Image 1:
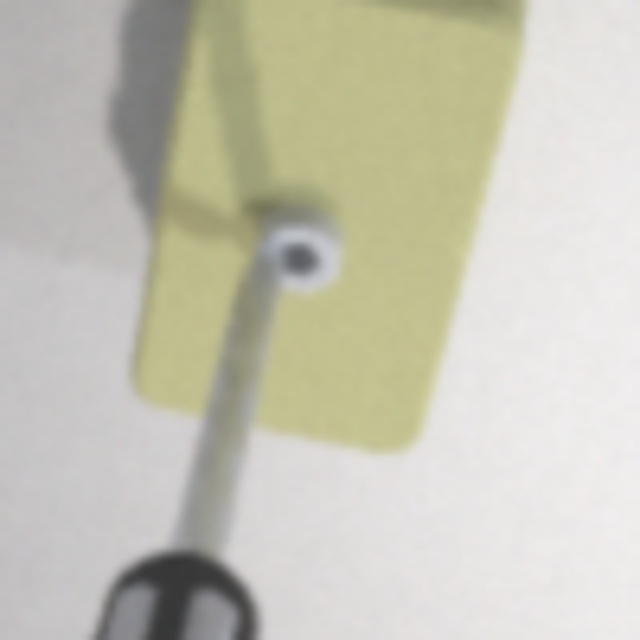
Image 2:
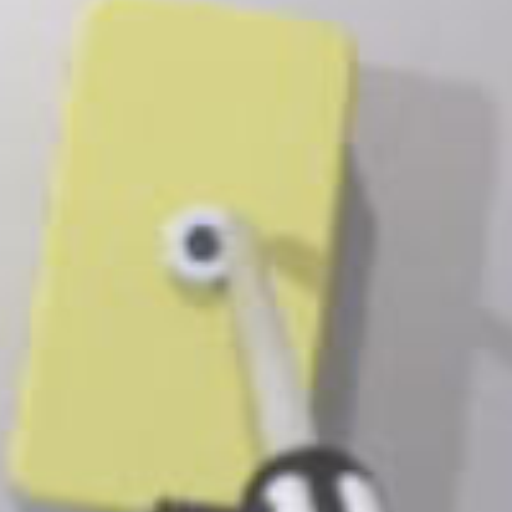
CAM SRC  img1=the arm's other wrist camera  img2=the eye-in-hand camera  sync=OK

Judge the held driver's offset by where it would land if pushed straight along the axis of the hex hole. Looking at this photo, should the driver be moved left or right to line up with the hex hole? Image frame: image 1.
It should be moved right.

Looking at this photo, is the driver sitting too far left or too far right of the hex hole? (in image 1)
It's sitting too far left.

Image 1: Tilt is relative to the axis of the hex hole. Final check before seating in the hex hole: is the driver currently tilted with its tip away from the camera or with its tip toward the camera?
It is tilted with its tip 20° away from the camera.

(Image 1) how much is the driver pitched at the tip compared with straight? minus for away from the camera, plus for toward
-20°

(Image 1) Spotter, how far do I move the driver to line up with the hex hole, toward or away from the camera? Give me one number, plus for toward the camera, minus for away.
+1.4 mm

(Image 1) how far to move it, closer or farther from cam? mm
closer, 1.4 mm
